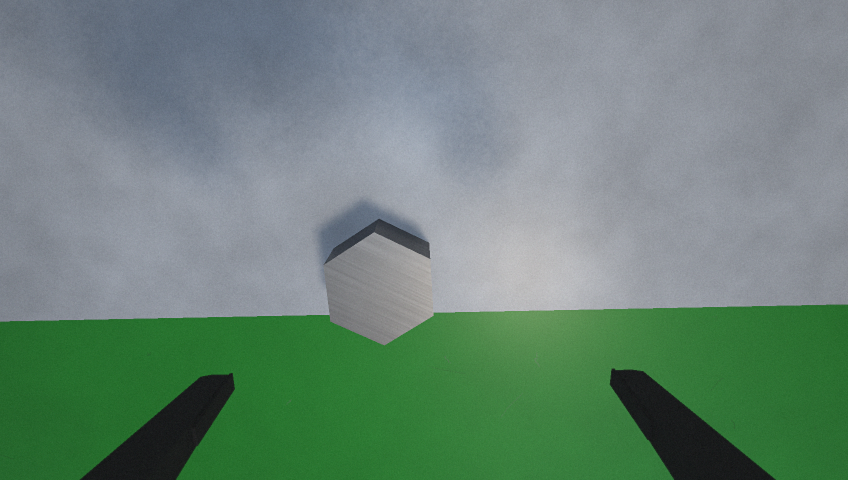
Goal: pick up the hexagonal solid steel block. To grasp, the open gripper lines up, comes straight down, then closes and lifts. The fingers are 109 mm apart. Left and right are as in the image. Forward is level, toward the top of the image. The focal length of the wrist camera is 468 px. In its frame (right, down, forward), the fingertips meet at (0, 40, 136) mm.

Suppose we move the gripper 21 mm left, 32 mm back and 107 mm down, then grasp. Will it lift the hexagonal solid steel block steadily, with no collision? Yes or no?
No

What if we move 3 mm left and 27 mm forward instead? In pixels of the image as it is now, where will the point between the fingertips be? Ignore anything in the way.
(411, 290)

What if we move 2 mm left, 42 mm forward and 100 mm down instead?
(416, 180)

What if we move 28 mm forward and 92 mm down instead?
(421, 213)

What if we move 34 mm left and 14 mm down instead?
(316, 355)

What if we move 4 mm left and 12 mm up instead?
(408, 403)

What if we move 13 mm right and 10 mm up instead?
(469, 399)

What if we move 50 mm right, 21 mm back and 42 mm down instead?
(550, 365)

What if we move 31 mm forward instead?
(422, 277)
